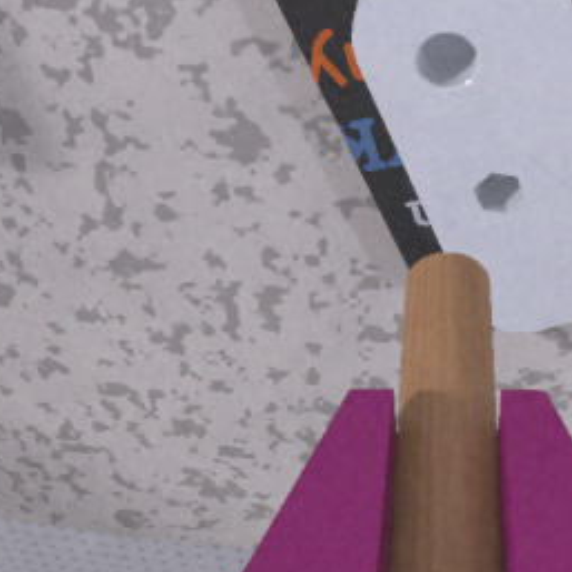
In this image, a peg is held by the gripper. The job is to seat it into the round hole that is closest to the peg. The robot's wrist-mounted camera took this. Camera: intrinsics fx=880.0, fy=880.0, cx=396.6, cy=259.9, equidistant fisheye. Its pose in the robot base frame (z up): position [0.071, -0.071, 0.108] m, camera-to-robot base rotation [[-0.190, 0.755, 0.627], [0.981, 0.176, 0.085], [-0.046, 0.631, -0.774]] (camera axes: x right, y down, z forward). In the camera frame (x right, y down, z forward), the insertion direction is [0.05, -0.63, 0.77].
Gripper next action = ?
It's lined up and straight, so slide it straight in.

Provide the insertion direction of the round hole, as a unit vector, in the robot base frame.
[0.00, 0.00, -1.00]

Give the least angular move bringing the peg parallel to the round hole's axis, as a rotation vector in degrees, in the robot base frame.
[0, 0, 0]

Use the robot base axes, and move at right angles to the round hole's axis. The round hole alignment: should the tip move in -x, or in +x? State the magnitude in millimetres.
0 mm
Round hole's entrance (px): (447, 62)
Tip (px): (448, 285)
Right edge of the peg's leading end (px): (490, 285)
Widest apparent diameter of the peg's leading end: 84 px
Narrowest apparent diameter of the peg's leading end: 64 px
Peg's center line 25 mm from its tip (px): (445, 552)
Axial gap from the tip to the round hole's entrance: 40 mm
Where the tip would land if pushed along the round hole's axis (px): (447, 62)
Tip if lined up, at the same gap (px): (447, 285)
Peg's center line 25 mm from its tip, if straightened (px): (445, 552)
